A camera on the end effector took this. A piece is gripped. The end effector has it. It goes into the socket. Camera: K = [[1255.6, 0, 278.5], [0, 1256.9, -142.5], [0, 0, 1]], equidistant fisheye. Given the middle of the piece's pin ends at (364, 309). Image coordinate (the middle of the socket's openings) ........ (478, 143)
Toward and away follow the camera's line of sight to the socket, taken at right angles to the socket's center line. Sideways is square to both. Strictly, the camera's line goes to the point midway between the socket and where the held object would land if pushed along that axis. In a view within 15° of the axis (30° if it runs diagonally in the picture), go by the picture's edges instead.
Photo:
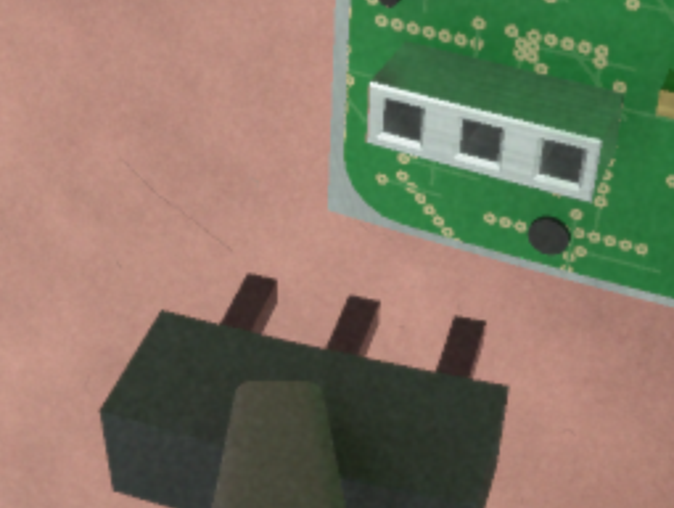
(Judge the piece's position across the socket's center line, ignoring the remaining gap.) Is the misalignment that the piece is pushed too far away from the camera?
No
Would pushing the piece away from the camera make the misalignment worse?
No
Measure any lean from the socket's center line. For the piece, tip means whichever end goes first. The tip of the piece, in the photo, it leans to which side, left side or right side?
left
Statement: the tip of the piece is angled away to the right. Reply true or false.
false
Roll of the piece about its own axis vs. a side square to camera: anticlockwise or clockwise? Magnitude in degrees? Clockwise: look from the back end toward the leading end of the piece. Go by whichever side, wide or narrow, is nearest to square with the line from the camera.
14.4° anticlockwise
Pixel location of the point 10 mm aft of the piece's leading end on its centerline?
(338, 370)
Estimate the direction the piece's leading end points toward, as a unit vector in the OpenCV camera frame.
[0.33, -0.39, 0.86]
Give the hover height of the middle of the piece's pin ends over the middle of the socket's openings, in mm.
43.2
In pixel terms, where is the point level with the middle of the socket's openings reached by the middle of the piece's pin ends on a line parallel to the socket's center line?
(491, 123)
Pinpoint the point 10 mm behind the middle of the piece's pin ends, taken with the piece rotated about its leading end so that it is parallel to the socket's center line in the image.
(325, 363)
